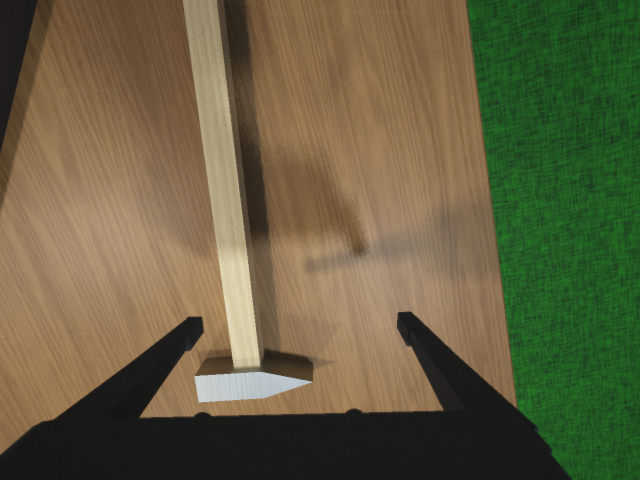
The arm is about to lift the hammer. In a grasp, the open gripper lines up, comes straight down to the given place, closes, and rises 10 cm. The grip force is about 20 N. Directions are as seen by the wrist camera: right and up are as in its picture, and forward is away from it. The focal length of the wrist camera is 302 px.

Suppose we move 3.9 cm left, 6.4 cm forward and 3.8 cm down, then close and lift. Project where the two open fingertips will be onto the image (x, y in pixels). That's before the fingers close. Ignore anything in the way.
(183, 353) and (317, 350)

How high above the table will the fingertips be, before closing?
0.8 cm

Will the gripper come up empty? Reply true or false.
false
